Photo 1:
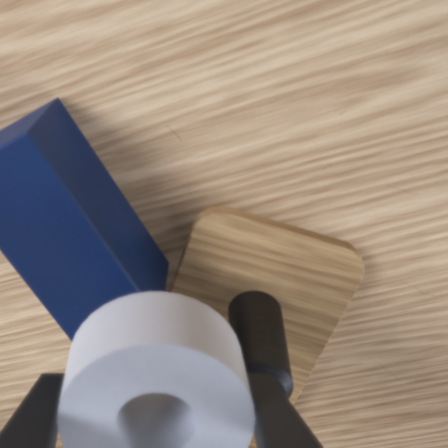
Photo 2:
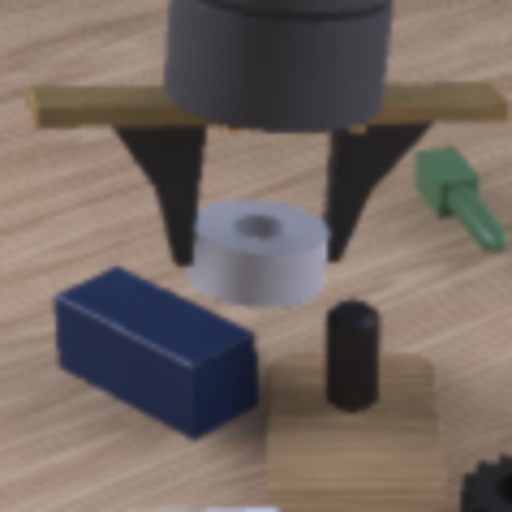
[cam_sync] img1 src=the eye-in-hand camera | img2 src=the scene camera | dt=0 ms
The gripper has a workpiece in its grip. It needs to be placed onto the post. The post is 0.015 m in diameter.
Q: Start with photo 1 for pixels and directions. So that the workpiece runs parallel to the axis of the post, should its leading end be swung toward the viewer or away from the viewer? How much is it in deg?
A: 3° toward

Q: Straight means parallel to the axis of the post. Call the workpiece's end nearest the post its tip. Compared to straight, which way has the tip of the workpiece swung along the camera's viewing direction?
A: Away from the camera

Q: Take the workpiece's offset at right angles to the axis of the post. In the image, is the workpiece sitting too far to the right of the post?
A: No

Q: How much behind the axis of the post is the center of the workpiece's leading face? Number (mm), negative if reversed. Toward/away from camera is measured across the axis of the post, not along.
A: -14

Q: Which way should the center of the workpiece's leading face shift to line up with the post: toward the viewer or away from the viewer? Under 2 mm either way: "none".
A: Away

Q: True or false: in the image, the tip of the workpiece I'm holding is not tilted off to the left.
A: False
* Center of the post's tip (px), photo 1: (261, 393)
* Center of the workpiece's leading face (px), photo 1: (155, 363)
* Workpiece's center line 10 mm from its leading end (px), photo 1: (155, 399)
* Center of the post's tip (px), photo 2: (352, 309)
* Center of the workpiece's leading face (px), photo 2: (255, 279)
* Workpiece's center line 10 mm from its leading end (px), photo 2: (258, 246)
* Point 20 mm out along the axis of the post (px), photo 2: (353, 246)
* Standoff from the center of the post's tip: 6 mm
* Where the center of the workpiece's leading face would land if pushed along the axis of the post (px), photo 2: (255, 299)
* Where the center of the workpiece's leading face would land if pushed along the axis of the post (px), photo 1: (158, 342)
